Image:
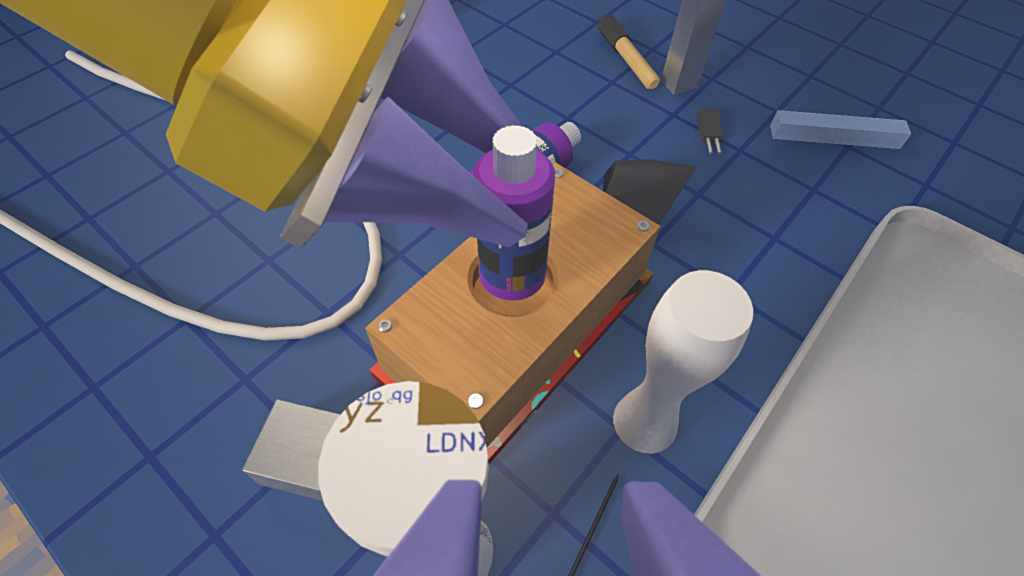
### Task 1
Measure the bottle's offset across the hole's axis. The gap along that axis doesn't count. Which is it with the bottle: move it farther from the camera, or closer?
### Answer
Move it farther from the camera, 1.8 mm.
